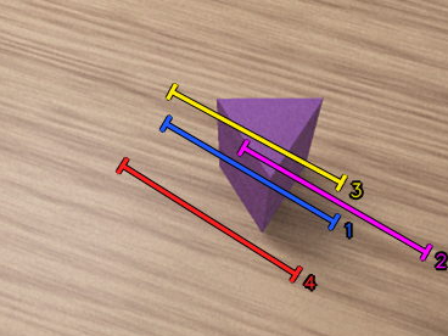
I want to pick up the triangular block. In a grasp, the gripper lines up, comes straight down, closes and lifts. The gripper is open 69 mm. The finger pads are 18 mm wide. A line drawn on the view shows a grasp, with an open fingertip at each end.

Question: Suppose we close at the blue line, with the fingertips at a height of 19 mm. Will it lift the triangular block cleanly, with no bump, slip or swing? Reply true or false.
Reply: true
